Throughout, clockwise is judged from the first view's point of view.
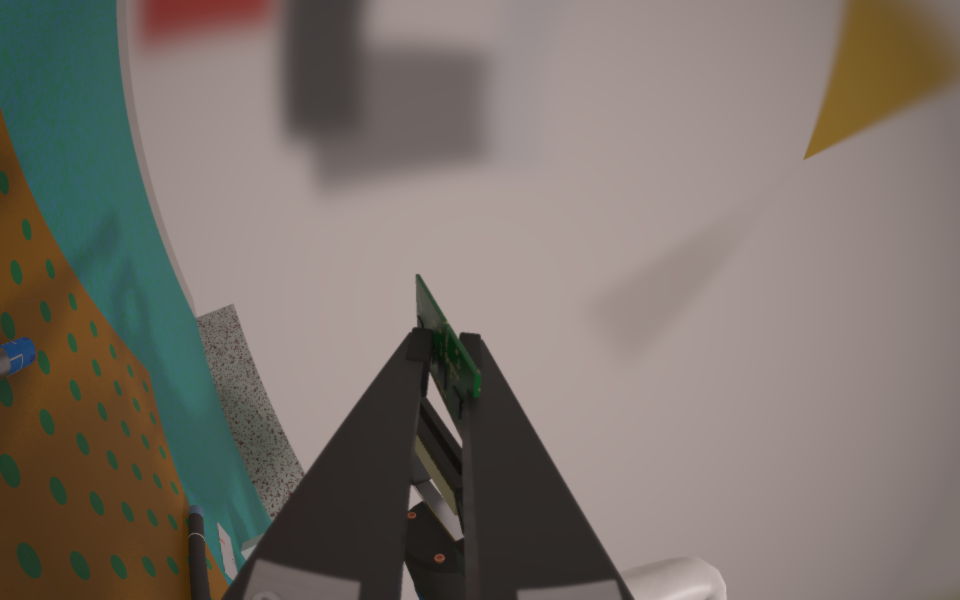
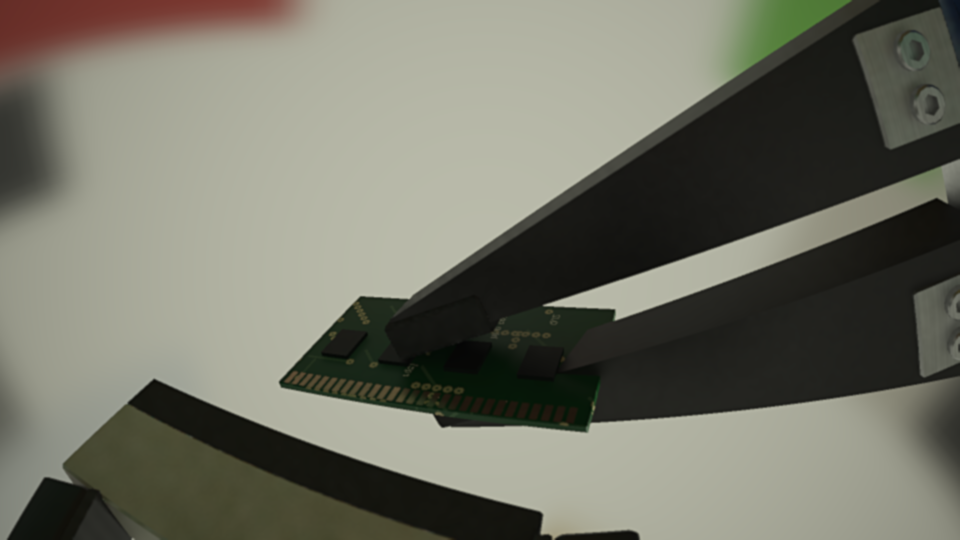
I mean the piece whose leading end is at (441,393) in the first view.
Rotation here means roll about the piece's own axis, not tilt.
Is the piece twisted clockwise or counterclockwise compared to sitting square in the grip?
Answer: counterclockwise
